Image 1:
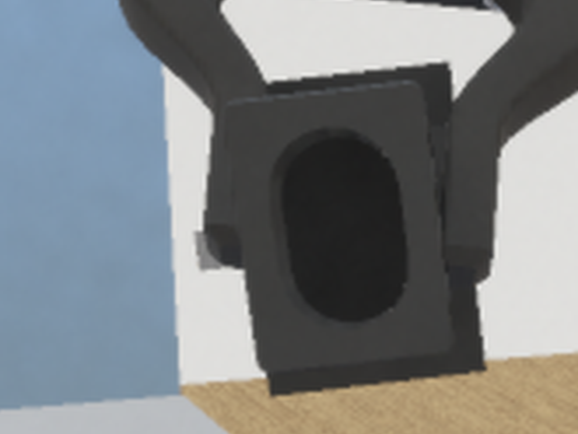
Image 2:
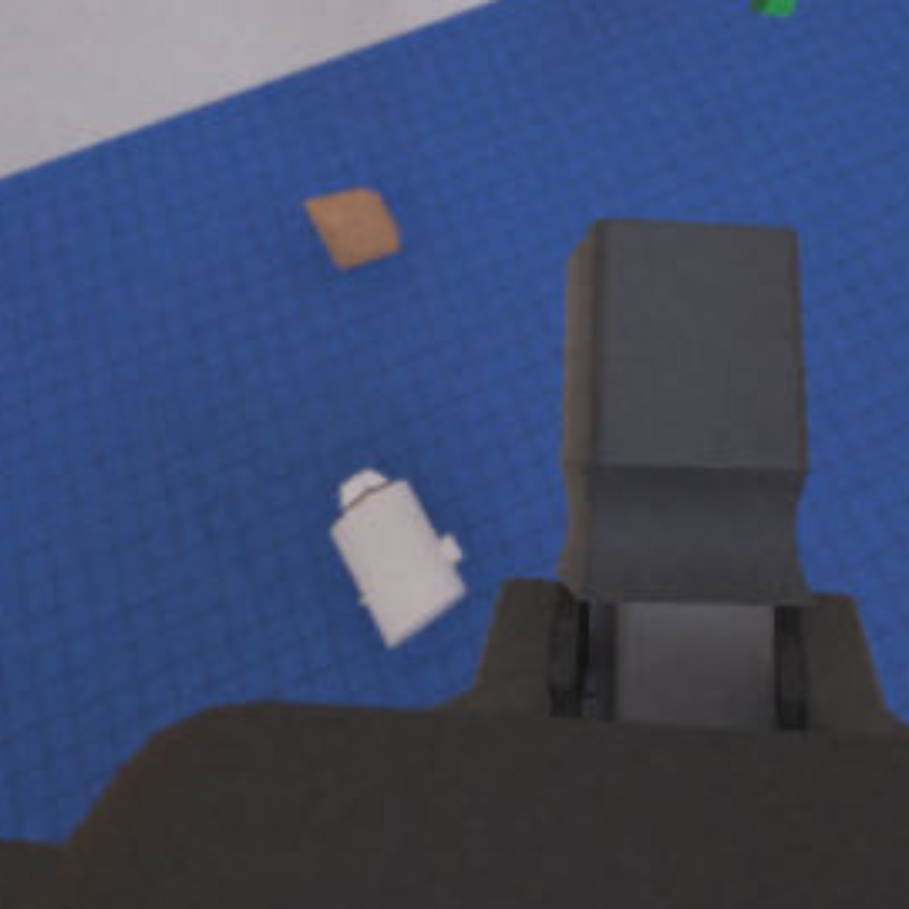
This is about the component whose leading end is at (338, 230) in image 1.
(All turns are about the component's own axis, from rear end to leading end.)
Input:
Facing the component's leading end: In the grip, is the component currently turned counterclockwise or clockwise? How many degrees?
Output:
11° counterclockwise
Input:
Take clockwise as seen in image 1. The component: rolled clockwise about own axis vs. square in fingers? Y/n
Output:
No
